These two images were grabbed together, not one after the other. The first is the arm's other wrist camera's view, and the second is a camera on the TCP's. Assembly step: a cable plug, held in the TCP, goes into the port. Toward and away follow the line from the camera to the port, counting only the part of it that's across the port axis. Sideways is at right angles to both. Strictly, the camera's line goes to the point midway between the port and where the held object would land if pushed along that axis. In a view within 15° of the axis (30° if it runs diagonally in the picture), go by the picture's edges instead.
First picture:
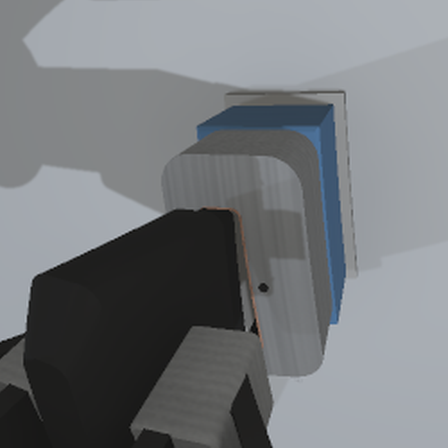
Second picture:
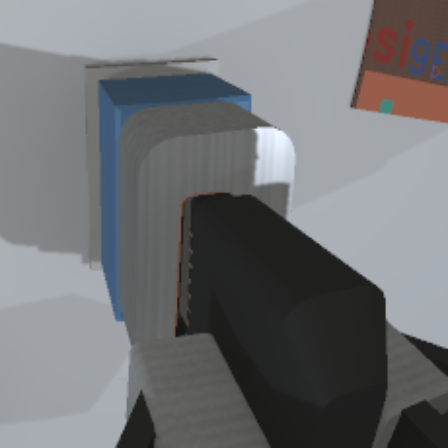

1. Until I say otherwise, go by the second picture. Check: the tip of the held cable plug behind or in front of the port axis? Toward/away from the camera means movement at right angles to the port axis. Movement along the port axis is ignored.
In front
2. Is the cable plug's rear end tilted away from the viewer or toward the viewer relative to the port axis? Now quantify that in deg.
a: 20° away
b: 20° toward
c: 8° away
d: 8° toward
d
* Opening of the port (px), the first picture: (231, 285)
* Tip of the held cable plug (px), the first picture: (223, 289)
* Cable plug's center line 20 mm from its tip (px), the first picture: (178, 336)
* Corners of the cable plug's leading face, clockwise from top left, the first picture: (197, 207), (234, 210), (250, 363), (216, 358)
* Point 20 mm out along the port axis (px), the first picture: (197, 342)
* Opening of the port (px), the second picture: (200, 277)
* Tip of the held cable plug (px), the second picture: (209, 282)
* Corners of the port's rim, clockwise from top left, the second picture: (182, 197), (227, 191), (214, 343), (173, 350)
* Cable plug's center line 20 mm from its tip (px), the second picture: (244, 338)
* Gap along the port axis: 4.6 mm
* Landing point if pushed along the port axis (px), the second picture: (201, 269)
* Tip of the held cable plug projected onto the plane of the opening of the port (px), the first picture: (230, 278)
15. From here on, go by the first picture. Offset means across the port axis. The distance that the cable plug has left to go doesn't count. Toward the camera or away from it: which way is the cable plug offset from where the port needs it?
Toward
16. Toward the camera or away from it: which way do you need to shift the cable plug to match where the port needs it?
Away
